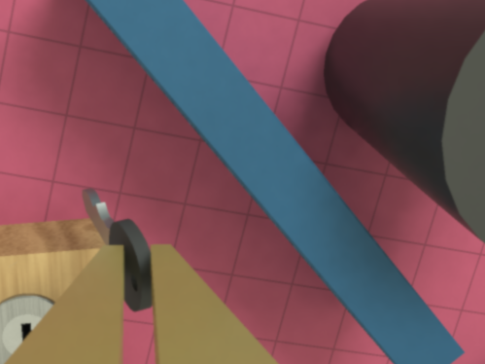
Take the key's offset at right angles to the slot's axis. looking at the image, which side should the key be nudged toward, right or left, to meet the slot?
left
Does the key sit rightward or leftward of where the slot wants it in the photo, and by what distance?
Rightward, 18.4 mm
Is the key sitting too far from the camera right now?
No
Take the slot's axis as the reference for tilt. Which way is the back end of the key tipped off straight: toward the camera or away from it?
The back end is tipped away from the camera.
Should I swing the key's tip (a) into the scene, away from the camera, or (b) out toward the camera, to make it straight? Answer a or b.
a
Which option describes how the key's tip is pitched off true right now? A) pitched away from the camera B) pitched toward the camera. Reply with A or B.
B
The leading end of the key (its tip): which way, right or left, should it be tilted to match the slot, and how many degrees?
Right, 16°
